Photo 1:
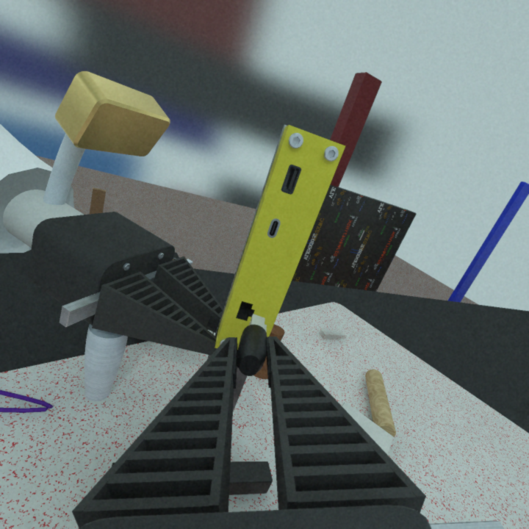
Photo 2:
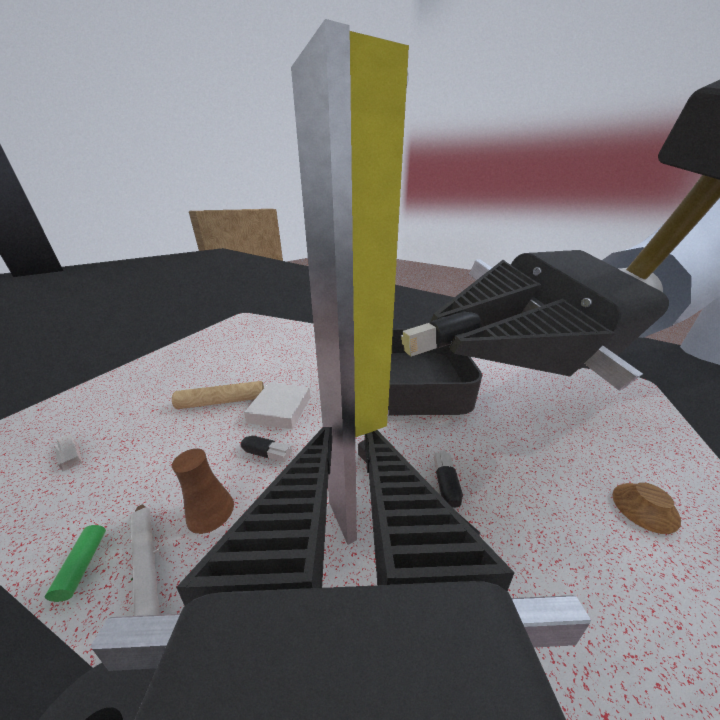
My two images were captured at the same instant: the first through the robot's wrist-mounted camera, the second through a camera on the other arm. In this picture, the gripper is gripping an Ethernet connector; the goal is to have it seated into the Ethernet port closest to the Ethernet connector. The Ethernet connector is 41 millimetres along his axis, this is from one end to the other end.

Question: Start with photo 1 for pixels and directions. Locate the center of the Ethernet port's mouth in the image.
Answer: (244, 311)
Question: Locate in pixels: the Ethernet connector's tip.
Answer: (255, 325)
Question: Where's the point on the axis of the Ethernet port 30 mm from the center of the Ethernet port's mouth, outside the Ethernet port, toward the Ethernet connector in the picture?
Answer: (242, 341)
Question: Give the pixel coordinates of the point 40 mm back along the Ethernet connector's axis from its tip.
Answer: (249, 364)
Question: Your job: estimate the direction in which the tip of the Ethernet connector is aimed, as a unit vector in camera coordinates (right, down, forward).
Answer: [0.02, -0.20, 0.98]
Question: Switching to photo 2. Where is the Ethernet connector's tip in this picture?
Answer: (406, 343)
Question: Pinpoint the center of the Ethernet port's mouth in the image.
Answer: (379, 364)
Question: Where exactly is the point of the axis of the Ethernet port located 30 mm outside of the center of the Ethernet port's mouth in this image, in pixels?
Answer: (430, 350)
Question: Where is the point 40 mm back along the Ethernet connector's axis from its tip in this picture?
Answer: (474, 322)
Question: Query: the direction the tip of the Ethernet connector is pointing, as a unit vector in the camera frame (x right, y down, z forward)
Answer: [-0.93, 0.30, -0.22]
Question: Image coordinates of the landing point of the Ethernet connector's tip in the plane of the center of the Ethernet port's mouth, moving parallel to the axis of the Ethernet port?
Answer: (373, 351)
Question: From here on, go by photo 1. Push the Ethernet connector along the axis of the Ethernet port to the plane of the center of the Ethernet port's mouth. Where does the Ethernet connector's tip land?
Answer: (255, 307)
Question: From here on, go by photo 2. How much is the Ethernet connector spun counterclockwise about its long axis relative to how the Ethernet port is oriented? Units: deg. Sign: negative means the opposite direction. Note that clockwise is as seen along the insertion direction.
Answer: -2.0
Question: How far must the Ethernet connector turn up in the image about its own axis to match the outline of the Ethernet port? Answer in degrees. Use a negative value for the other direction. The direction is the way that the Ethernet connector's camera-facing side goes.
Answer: -2.0
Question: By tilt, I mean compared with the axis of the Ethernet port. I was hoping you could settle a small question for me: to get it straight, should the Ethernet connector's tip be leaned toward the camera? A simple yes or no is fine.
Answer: Yes
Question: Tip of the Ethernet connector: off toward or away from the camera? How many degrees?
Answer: Away, 9.8°
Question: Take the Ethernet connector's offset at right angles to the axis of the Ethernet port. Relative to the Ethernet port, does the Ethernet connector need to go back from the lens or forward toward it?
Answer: Forward toward the lens, 2.3 mm.
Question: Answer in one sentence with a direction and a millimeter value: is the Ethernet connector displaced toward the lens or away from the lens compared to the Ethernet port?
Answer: It is displaced 2.3 mm away from the lens.
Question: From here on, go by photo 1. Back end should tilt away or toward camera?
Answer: away
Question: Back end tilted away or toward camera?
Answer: toward
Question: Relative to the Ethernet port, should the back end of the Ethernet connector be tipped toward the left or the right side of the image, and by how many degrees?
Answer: Toward the right side, 3.4 degrees
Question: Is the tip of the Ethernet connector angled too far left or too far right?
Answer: Too far right
